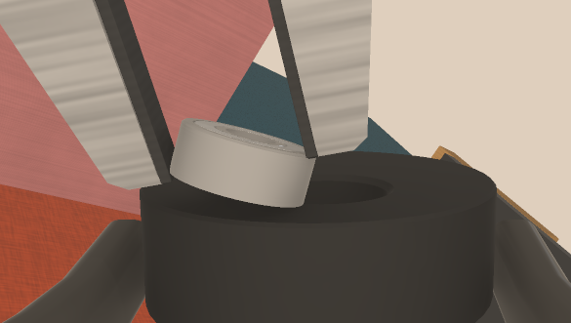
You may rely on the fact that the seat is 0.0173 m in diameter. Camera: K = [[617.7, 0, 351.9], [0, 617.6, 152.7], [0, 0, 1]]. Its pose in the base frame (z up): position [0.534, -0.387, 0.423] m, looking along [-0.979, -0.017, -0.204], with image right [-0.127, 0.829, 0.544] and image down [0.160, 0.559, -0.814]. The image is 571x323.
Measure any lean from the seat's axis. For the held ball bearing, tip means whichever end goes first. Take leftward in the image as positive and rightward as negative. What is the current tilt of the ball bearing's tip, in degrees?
16°

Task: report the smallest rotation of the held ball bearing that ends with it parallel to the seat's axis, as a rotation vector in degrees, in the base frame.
[15, 5, 3]

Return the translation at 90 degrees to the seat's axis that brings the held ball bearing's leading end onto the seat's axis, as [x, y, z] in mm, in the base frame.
[-11.4, 7.3, 4.8]

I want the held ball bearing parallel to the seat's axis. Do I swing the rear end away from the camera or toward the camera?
toward

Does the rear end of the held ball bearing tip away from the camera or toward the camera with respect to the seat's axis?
away

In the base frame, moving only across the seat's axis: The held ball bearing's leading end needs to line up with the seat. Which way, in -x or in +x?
-x

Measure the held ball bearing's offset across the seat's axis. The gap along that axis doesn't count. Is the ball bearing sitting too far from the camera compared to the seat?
No

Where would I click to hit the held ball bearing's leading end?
(237, 185)

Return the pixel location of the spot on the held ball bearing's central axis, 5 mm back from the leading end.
(248, 146)

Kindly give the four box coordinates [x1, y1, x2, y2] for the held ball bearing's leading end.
[169, 166, 303, 207]

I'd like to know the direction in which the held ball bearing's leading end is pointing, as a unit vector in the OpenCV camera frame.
[-0.27, 0.96, 0.08]

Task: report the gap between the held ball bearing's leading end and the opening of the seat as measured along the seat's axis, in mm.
2.5

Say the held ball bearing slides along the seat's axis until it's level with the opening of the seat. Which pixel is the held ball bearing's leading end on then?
(238, 205)

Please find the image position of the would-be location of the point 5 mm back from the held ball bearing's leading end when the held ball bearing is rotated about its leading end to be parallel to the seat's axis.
(236, 144)
